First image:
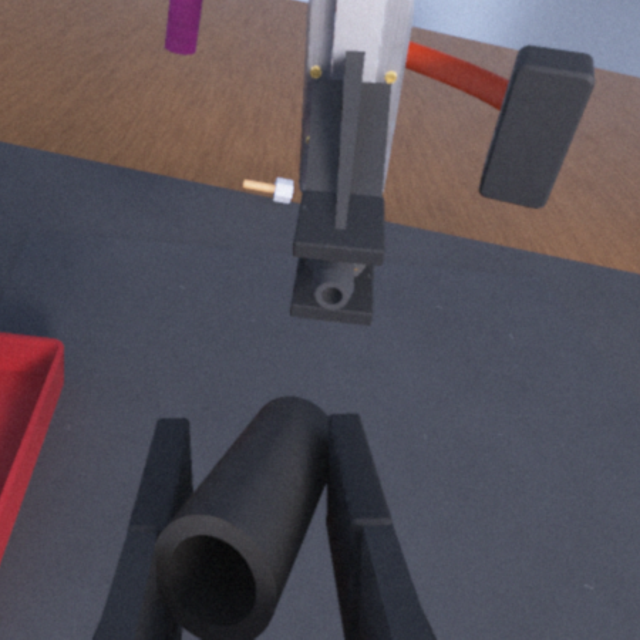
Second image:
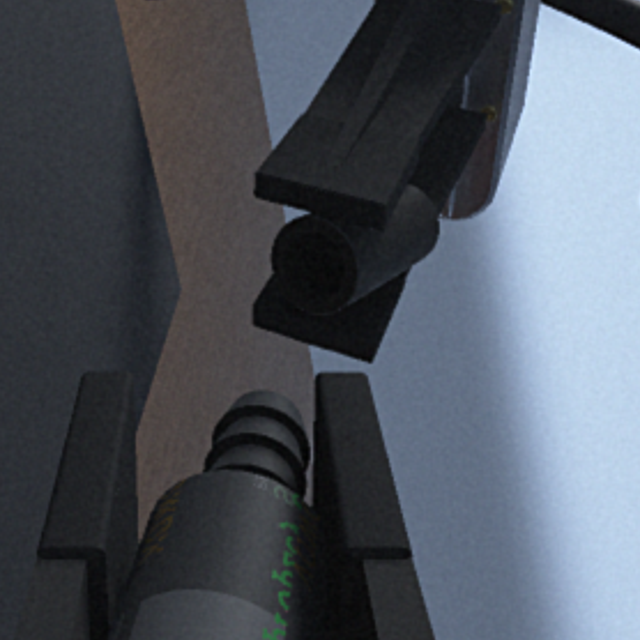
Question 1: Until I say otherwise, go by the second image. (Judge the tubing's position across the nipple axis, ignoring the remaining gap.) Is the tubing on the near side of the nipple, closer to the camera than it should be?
No

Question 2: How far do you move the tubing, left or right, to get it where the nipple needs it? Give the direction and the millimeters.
2 mm left

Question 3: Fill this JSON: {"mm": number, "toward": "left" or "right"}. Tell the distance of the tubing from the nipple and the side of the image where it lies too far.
{"mm": 2, "toward": "right"}

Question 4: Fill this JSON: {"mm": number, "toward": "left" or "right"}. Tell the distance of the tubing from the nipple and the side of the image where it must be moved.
{"mm": 2, "toward": "left"}

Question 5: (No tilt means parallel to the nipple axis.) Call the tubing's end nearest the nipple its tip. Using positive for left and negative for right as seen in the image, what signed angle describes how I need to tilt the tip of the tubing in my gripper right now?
-24°

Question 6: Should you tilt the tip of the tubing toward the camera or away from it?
away

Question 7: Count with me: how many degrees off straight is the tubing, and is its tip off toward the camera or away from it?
8 degrees, toward the camera.

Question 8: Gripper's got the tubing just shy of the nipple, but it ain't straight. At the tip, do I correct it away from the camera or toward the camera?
Away
